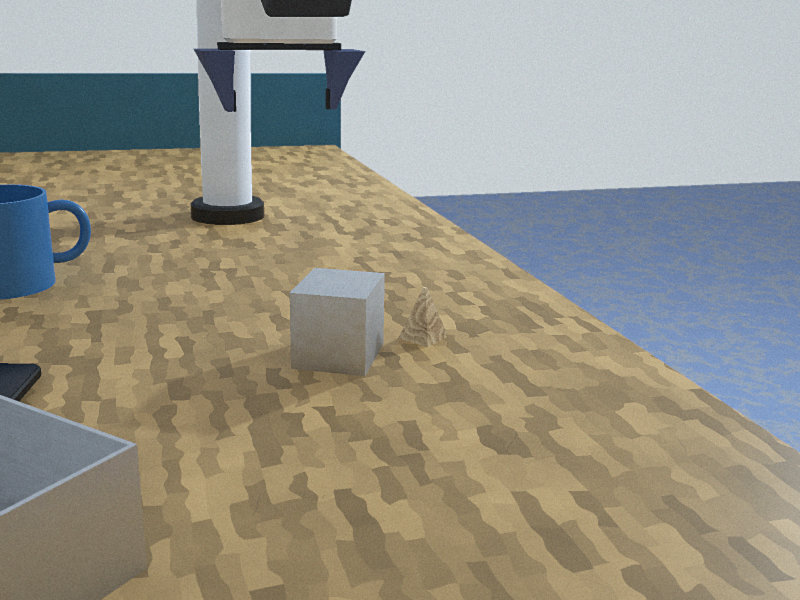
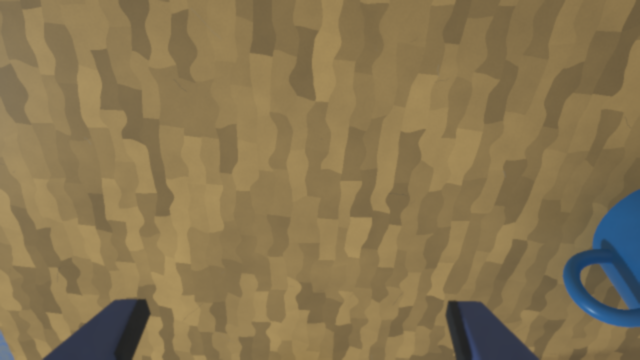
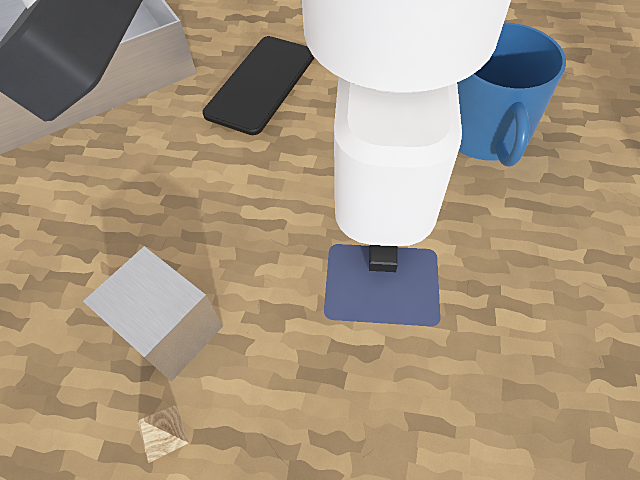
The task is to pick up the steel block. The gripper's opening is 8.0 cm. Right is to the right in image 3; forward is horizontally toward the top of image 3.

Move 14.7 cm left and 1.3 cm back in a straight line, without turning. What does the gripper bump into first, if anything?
Nothing
